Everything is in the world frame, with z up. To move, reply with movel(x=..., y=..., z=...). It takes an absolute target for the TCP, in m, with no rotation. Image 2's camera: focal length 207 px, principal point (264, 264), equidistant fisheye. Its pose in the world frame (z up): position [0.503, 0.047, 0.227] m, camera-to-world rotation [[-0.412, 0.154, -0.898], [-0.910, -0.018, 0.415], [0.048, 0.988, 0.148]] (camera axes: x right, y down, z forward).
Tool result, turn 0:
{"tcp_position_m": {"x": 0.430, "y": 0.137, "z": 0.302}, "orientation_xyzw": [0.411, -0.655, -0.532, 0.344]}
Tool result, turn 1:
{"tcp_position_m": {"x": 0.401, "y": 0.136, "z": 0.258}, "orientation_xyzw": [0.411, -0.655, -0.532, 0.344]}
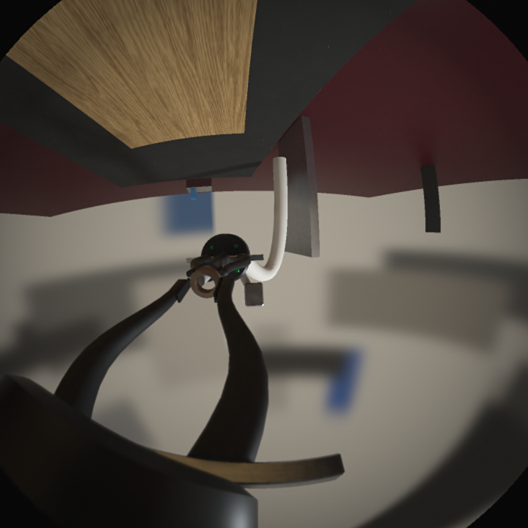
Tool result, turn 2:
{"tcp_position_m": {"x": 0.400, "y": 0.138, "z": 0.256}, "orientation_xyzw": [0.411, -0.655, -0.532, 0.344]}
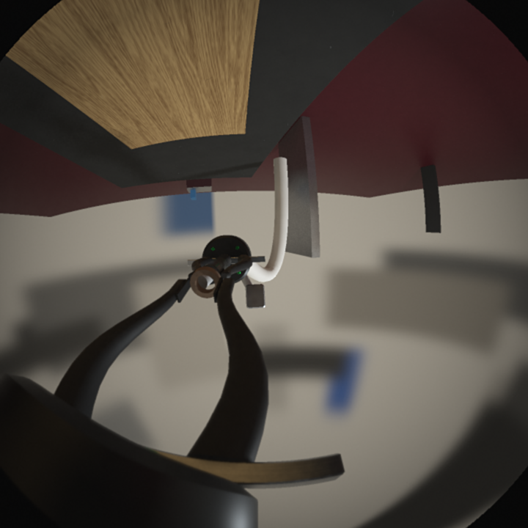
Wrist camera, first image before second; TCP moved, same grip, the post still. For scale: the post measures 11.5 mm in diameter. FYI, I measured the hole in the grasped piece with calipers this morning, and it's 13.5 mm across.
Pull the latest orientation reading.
[0.411, -0.655, -0.532, 0.344]
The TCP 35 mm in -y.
movel(x=0.400, y=0.103, z=0.256)
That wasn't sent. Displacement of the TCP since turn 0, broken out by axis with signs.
{"x": -0.030, "y": 0.001, "z": -0.046}
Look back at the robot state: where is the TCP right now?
{"x": 0.400, "y": 0.138, "z": 0.256}
